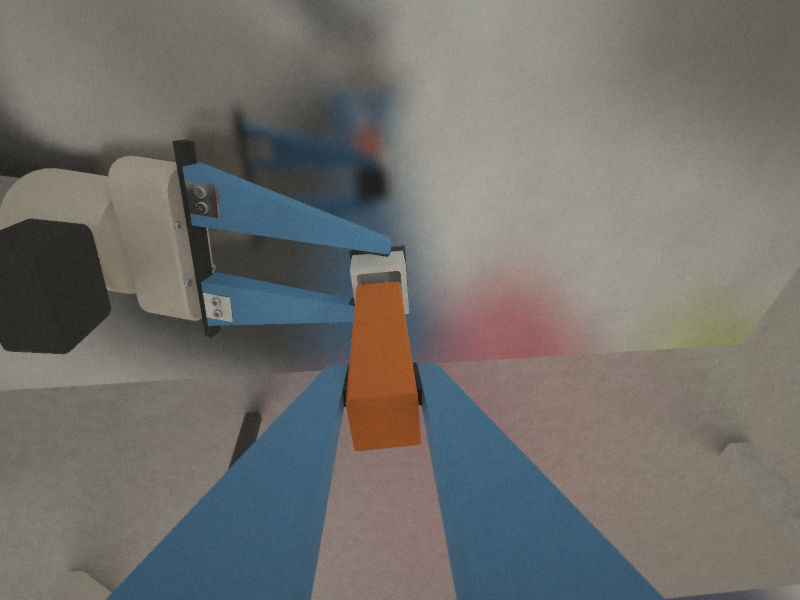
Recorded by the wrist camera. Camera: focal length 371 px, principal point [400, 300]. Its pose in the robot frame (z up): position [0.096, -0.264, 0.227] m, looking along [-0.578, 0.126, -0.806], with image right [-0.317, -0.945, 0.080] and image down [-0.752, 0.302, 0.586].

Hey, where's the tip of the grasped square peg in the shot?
[380, 302]

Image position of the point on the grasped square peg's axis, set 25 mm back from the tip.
[381, 328]

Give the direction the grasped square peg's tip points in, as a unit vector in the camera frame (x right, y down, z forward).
[-0.06, -0.45, 0.89]

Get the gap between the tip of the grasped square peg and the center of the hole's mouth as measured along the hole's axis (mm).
6

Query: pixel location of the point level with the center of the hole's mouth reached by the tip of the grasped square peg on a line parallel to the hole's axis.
[380, 297]

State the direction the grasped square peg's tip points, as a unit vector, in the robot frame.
[-0.16, 0.04, -0.99]

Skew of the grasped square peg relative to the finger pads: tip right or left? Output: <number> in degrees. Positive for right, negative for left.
-1

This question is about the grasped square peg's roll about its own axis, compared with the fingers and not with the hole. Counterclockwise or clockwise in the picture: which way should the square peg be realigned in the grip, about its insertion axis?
clockwise

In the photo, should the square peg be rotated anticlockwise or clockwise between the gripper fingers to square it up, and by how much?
It should be rotated 5° clockwise between the fingers.

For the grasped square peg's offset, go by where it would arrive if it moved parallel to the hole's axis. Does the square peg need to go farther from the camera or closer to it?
Closer to the camera, by 3 mm.

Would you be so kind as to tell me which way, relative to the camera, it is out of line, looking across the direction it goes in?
Away from the camera

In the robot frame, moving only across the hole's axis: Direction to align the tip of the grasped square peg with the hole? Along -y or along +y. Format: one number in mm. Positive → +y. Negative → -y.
-1

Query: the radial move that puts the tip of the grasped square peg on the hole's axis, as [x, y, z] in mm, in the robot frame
[2.5, -1.2, -0.5]

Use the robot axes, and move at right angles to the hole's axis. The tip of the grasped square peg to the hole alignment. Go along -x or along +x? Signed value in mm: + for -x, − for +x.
-3
